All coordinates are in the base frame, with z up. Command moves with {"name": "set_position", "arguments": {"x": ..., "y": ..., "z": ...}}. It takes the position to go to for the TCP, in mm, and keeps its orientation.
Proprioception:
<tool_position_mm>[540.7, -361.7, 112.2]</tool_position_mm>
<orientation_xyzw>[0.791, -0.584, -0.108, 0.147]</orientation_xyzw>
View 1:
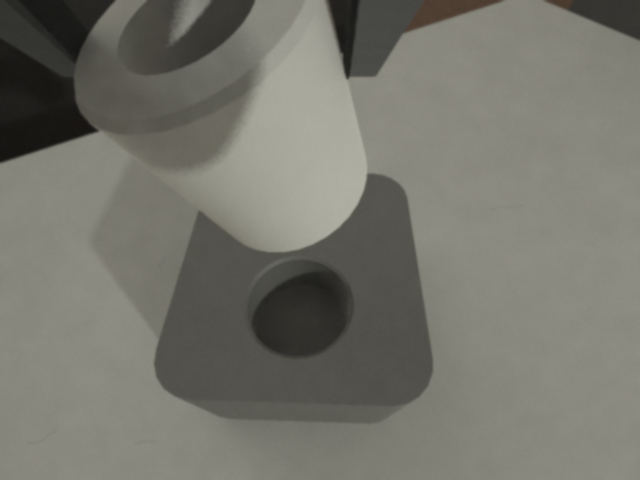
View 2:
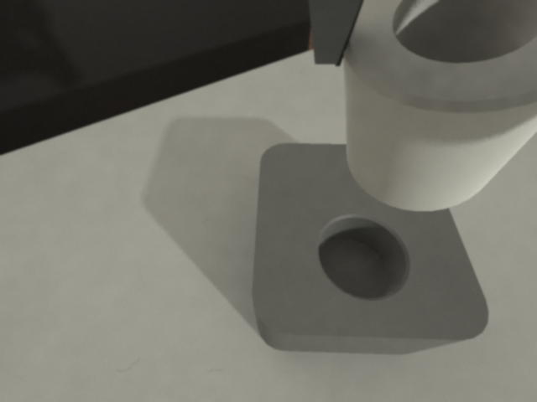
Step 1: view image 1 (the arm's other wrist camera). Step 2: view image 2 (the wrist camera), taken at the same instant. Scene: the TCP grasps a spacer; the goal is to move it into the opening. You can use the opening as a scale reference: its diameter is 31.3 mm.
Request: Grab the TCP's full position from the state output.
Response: [540.7, -361.7, 112.2]

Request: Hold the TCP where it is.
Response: {"name": "set_position", "arguments": {"x": 540.7, "y": -361.7, "z": 112.2}}
